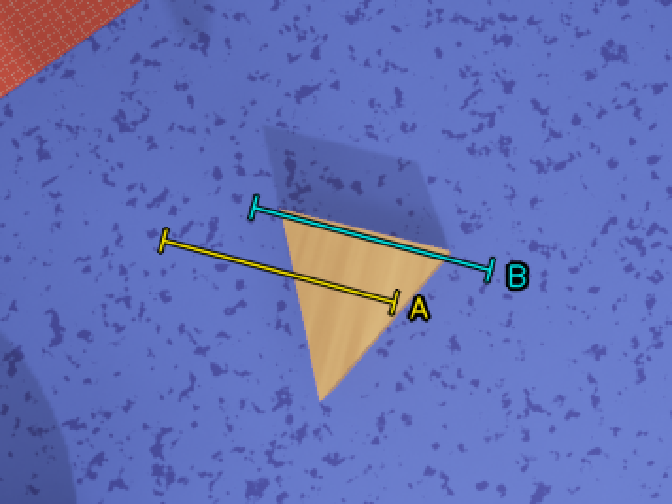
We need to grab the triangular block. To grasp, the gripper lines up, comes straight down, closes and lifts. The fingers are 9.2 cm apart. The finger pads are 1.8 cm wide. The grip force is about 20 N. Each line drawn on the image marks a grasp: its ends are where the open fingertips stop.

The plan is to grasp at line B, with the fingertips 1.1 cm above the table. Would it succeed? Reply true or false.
true
